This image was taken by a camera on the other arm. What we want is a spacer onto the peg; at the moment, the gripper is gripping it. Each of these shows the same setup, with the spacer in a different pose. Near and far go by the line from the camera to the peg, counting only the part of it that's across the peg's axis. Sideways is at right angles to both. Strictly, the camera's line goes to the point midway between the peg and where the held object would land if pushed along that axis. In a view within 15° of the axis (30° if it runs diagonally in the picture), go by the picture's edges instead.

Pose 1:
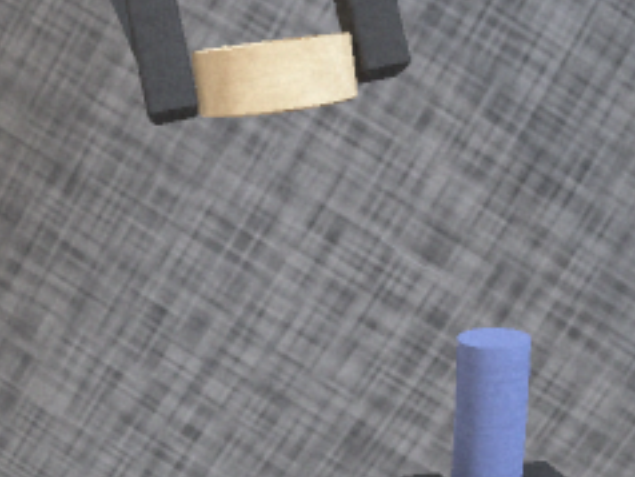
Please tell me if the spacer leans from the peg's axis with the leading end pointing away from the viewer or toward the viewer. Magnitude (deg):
4° away
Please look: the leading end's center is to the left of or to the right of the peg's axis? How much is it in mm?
25.6 mm left
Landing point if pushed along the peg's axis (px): [284, 344]
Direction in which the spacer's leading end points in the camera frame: [0.14, 0.99, 0.09]
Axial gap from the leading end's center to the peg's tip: 28.9 mm

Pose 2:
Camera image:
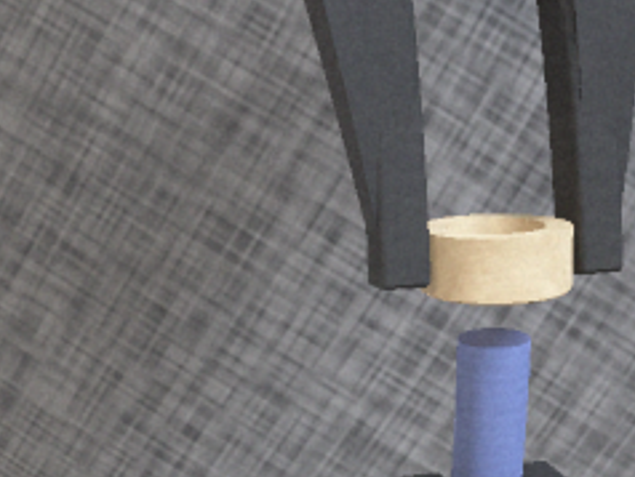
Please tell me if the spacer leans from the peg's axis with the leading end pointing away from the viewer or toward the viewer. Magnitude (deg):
0°
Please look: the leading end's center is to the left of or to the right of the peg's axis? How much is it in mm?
0.0 mm
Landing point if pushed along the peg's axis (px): [493, 337]
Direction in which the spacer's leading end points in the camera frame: [0.05, 1.00, 0.05]
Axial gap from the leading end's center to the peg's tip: 6.3 mm

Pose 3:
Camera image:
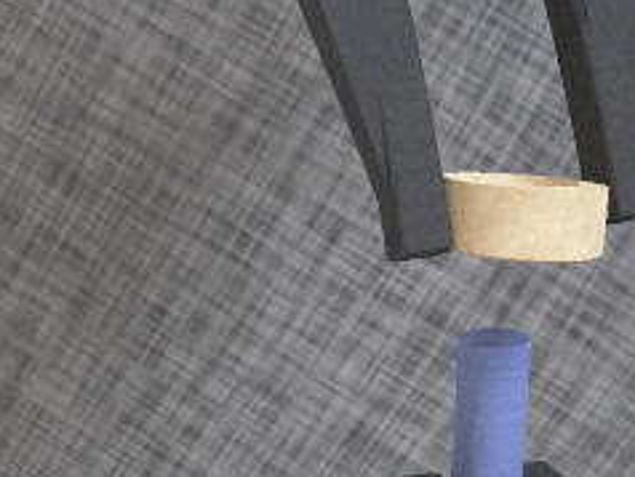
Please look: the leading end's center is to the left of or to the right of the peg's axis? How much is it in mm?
2.8 mm right
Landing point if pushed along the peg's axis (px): [516, 357]
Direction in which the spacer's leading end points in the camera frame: [-0.05, 1.00, 0.05]
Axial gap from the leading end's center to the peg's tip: 12.5 mm

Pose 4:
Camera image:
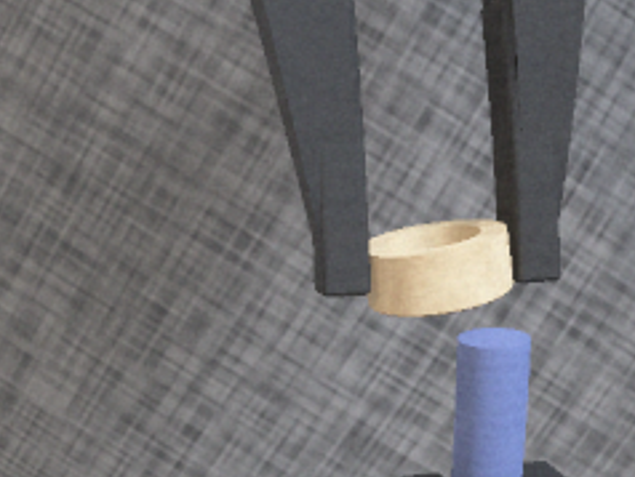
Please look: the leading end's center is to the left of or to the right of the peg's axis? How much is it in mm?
6.8 mm left
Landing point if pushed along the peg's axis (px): [440, 326]
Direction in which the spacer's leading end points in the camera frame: [0.18, 0.98, 0.05]
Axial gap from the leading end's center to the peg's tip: 4.2 mm

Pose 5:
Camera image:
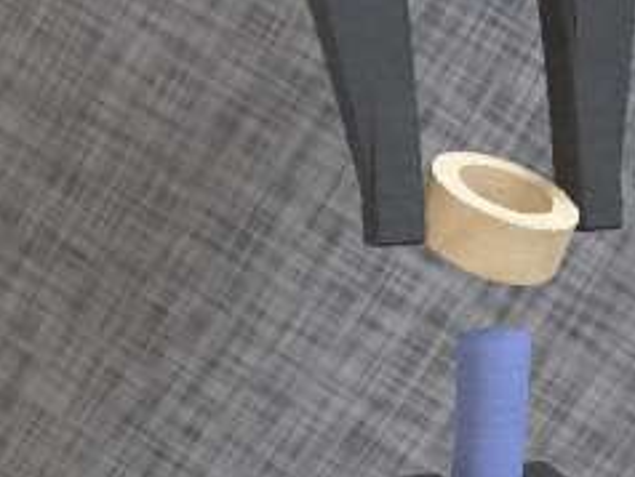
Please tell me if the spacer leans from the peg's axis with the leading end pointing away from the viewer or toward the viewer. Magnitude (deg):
15° away
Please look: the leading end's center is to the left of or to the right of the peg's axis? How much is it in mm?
1.3 mm left
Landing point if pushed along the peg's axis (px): [483, 335]
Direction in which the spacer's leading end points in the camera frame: [-0.19, 0.90, 0.40]
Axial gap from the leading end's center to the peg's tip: 11.5 mm

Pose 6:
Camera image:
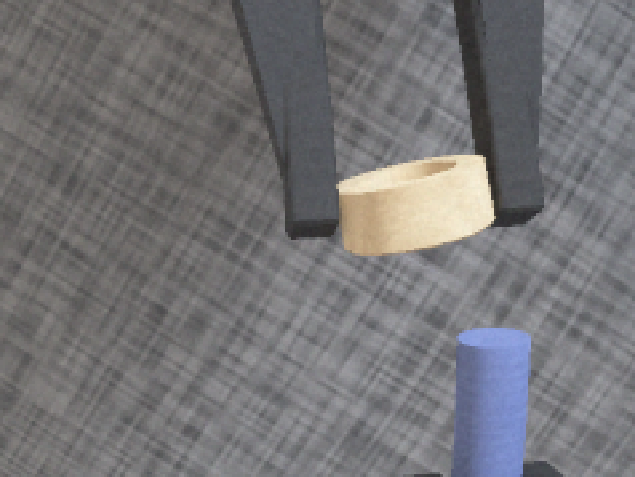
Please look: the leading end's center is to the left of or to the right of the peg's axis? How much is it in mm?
9.3 mm left
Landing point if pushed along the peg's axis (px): [418, 336]
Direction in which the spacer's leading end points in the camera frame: [0.23, 0.97, 0.04]
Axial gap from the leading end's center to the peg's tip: 12.9 mm

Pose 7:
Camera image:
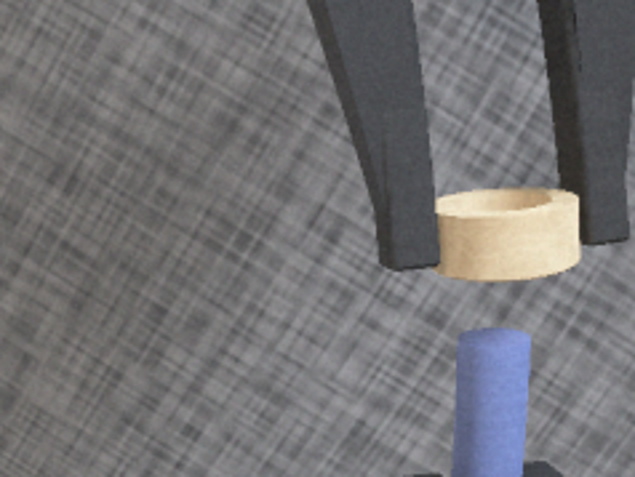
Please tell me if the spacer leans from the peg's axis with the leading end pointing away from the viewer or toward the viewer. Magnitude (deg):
3° away
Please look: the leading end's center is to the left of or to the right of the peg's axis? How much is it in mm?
1.1 mm right
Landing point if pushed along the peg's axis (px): [502, 333]
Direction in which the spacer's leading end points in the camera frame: [0.10, 0.99, 0.08]
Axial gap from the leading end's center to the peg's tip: 8.9 mm

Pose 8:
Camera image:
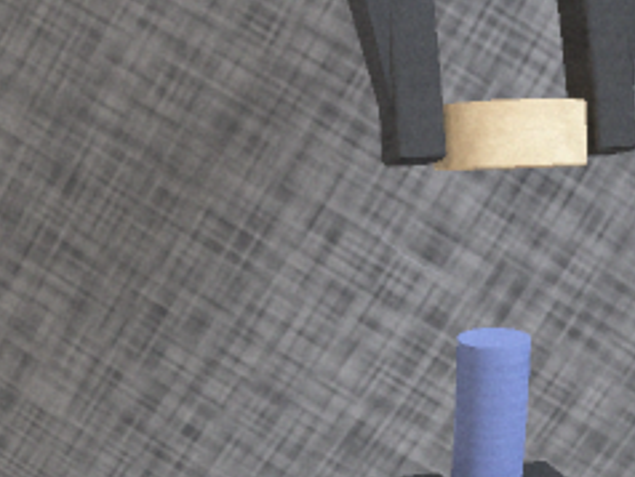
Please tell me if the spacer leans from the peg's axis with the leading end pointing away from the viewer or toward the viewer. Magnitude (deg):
5° toward
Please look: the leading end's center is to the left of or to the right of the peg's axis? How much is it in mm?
1.8 mm right
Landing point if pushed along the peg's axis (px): [508, 336]
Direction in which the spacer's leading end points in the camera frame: [0.02, 1.00, -0.04]
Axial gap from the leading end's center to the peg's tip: 20.5 mm
